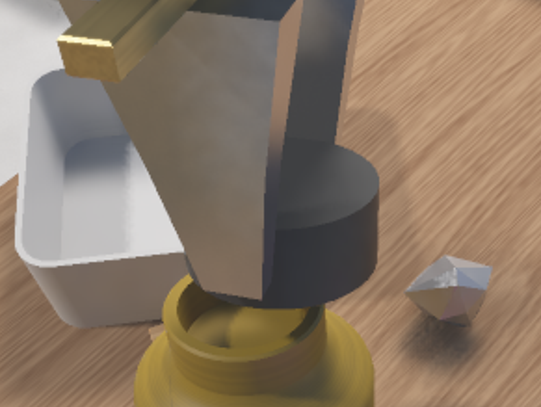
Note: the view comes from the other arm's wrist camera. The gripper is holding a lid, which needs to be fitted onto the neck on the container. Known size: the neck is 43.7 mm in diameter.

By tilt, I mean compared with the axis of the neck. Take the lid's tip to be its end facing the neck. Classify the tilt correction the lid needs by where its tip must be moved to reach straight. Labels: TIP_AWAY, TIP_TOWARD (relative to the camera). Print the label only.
TIP_AWAY
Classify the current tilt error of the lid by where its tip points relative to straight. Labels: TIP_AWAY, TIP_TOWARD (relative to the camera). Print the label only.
TIP_TOWARD
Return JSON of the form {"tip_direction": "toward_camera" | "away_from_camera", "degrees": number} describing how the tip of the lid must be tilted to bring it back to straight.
{"tip_direction": "away_from_camera", "degrees": 6.2}
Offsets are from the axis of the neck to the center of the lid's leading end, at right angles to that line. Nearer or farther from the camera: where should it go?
farther
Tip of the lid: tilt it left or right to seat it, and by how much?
Right by 2.5°
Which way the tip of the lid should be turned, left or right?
It should be turned to the right.
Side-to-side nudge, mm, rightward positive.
-12 mm
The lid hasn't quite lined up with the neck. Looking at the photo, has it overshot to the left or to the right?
It has overshot to the right.
